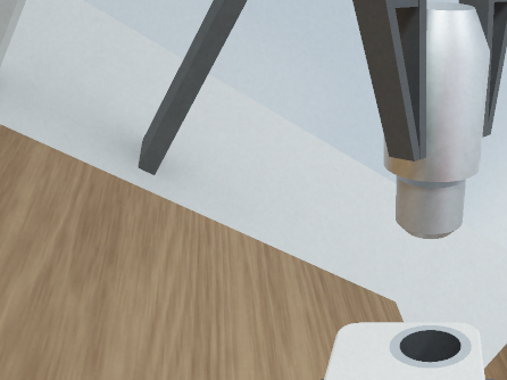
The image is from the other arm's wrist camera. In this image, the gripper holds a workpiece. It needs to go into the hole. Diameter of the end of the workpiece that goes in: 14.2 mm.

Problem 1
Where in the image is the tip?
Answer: [428, 229]
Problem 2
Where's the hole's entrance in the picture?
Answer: [430, 345]
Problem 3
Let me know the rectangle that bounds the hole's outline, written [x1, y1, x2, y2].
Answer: [399, 330, 461, 362]
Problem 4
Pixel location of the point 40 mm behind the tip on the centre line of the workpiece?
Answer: [438, 21]
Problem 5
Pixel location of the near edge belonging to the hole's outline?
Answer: [430, 362]
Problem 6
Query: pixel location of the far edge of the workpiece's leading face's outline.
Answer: [428, 219]
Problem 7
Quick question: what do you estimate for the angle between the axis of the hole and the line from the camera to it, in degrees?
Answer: 58.7°
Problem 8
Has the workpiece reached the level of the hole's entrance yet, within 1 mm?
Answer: no
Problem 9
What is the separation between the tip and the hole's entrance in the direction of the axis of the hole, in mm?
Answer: 29.1 mm
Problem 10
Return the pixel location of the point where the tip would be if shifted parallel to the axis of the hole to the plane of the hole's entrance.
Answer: [429, 345]
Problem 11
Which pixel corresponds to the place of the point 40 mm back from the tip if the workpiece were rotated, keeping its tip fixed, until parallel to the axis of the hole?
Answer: [426, 19]
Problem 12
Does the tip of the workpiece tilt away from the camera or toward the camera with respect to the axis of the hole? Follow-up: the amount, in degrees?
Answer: away, 4.1°
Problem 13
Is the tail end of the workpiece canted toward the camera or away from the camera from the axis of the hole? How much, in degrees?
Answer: toward, 4.1°
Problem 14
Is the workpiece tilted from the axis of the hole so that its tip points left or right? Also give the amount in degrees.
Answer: left, 3.0°
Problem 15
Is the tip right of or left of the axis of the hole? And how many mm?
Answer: left, 0.2 mm
